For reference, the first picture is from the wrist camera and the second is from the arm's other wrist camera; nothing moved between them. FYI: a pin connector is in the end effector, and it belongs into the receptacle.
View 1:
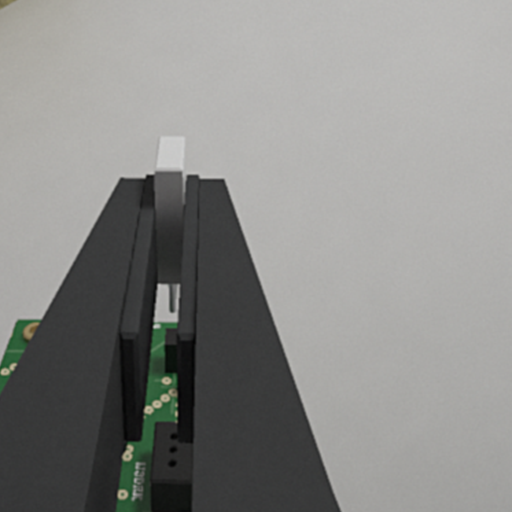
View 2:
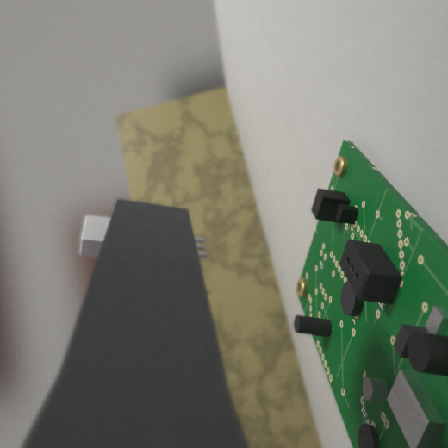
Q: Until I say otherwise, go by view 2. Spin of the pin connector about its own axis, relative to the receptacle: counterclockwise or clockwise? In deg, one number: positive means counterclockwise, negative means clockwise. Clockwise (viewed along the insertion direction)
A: 0
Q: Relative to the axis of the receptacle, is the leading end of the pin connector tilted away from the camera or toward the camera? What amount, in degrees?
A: 2° away
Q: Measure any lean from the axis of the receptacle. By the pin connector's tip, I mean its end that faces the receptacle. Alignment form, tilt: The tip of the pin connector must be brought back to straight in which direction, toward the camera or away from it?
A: The tip must be brought back 2° toward the camera.
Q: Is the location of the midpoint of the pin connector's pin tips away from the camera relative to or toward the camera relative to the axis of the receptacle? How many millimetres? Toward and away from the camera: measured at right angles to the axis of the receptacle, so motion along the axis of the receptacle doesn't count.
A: 1.3 mm toward
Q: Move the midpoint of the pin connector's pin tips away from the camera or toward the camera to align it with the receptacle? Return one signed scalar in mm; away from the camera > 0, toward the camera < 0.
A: 1.3
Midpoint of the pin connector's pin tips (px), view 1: (173, 298)
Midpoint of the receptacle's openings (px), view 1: (172, 449)
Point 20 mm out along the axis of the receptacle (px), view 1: (171, 348)
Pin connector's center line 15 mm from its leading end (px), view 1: (171, 209)
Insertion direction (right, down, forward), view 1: [0.00, 0.93, 0.36]
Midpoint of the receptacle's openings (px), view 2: (352, 268)
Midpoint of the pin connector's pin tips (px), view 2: (204, 247)
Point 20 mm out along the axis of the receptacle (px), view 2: (253, 253)
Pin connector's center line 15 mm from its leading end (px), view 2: (128, 239)
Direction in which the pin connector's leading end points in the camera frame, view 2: [0.99, 0.13, 0.07]
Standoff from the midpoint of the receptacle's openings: 30.0 mm
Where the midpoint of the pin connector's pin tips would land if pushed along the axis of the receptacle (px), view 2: (354, 270)
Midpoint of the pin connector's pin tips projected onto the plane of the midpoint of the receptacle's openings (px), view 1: (175, 455)
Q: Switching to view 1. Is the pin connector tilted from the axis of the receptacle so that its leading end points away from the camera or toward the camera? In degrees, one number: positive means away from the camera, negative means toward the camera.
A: 3
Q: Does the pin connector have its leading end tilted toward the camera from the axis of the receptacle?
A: No
